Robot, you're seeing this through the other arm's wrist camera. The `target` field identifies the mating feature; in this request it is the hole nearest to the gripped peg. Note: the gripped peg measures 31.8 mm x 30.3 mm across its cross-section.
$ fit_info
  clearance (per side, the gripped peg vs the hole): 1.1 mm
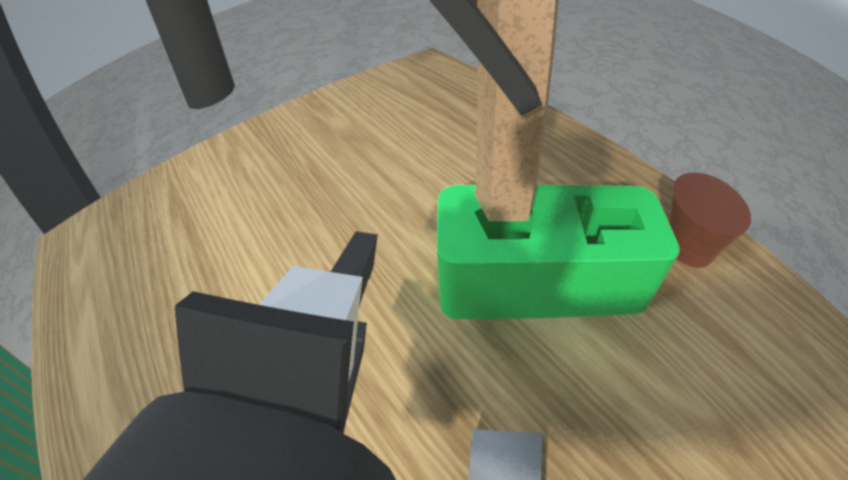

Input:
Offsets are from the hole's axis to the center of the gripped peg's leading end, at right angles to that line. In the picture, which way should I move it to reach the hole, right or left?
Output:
right
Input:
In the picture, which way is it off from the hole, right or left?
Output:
left
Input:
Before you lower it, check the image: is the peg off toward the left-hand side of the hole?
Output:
Yes
